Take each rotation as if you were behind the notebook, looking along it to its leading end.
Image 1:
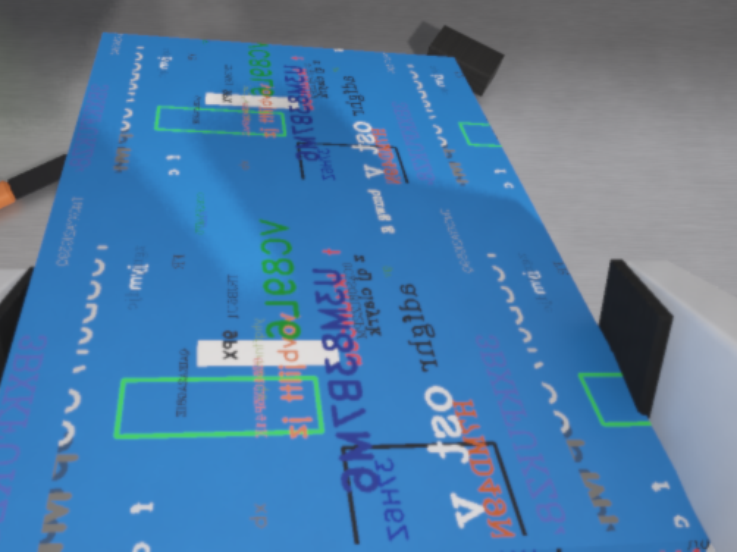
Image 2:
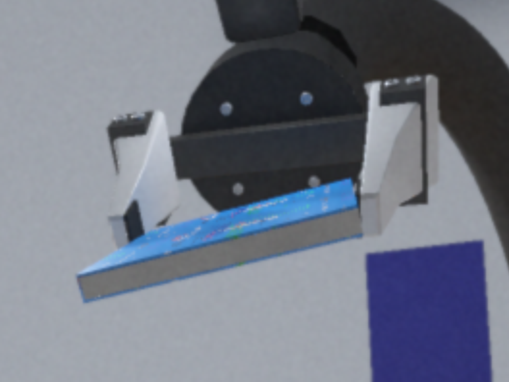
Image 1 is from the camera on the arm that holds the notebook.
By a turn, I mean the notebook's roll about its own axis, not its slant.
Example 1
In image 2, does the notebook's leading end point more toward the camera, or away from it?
Toward
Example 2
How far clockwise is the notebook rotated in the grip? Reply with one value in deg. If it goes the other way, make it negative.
9
